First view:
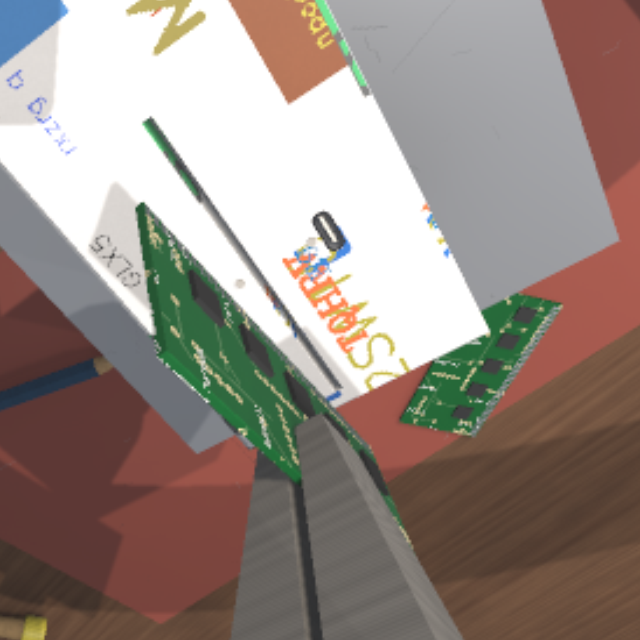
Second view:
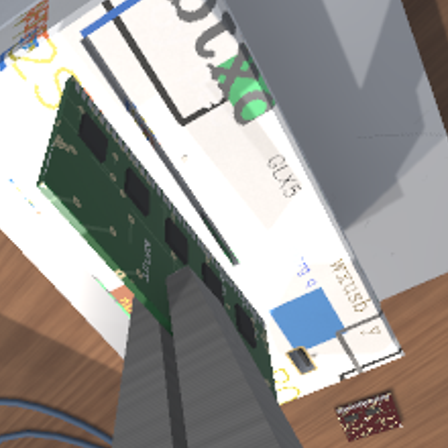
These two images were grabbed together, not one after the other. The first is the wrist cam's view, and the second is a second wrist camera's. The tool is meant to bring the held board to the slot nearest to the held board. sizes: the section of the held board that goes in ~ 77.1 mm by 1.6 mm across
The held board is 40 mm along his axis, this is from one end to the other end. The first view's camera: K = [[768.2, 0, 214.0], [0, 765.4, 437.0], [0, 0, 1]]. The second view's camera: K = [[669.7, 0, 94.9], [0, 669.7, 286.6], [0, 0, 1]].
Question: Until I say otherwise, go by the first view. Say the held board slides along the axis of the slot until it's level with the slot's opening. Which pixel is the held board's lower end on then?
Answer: (261, 282)

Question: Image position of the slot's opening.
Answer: (256, 273)

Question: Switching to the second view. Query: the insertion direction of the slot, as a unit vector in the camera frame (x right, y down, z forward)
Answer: [-0.03, -0.66, 0.75]

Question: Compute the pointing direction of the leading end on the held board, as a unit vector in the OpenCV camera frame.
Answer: [0.08, -0.64, 0.77]

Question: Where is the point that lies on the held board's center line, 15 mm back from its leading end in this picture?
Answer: (178, 254)

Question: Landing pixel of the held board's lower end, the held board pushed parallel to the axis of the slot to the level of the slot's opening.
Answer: (166, 159)

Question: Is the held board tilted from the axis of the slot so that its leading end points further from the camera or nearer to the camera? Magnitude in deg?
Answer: further, 3°

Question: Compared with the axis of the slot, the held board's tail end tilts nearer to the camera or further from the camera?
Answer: nearer

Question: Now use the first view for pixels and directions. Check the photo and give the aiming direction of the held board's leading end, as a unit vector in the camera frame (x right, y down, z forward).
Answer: [-0.14, -0.68, 0.72]

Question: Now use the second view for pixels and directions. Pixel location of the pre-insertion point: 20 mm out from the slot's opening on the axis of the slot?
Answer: (180, 212)

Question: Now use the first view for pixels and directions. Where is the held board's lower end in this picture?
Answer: (271, 345)

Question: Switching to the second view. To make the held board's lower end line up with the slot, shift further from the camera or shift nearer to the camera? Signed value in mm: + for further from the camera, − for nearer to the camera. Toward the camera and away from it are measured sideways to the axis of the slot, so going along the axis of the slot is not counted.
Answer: 2

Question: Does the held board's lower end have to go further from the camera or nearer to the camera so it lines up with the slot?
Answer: further

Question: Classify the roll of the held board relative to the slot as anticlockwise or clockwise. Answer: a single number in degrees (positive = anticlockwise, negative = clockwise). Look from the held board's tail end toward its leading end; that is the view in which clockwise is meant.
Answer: 4

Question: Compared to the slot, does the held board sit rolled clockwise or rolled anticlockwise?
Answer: anticlockwise

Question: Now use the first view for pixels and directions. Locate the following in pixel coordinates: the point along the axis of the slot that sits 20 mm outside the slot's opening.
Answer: (264, 326)

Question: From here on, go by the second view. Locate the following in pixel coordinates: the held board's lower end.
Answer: (177, 214)

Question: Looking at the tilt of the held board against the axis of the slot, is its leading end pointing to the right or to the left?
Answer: right

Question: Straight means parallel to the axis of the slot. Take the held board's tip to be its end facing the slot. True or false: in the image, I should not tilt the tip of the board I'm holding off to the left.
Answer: False

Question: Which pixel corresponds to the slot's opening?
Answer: (170, 166)

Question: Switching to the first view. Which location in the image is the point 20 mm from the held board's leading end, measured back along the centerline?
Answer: (293, 414)

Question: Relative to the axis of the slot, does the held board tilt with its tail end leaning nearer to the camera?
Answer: no

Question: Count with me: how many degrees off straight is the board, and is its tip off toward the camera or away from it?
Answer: 3 degrees, toward the camera.
